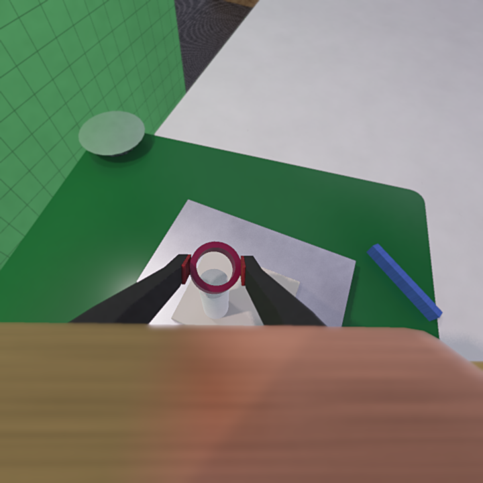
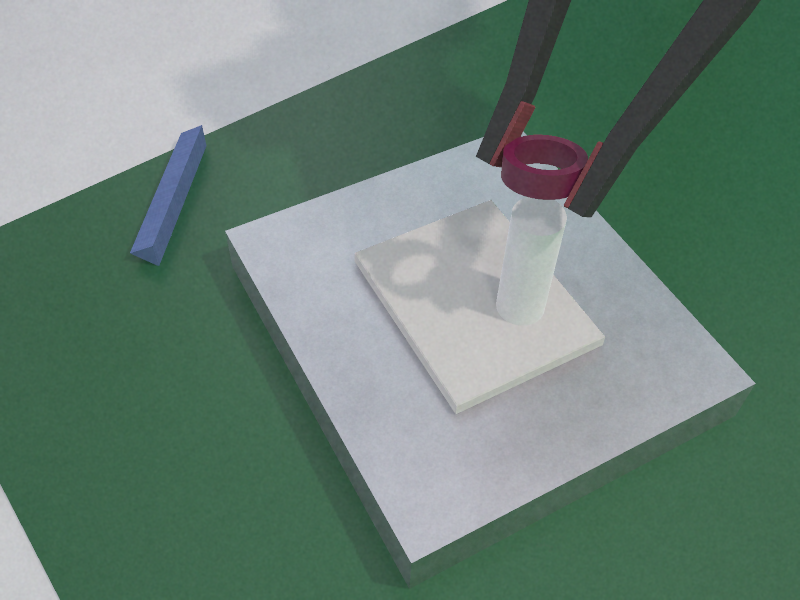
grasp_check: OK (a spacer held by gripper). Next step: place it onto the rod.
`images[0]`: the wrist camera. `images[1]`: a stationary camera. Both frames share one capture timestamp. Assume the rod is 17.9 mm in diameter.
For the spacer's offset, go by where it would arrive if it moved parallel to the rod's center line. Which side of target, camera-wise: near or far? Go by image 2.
Near.
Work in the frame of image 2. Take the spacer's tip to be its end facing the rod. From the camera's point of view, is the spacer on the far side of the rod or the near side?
The near side
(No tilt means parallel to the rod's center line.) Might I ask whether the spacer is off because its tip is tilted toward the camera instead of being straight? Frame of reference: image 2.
Yes
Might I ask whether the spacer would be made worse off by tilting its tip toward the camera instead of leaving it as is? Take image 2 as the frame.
Yes
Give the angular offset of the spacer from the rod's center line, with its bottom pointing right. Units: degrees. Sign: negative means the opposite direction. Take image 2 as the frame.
3
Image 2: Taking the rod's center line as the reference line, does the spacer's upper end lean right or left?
Left
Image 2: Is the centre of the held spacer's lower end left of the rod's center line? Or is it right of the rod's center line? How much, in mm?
Left, 1.4 mm
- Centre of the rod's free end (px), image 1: (213, 283)
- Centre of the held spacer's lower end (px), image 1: (214, 269)
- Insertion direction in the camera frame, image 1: [-0.05, 0.48, 0.88]
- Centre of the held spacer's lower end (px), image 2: (542, 178)
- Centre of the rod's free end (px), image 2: (539, 215)
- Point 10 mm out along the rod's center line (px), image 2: (543, 193)
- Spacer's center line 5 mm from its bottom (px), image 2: (544, 164)
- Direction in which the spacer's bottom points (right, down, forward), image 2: [-0.02, 0.79, 0.62]
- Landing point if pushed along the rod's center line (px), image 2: (534, 216)
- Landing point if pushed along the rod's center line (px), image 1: (215, 280)
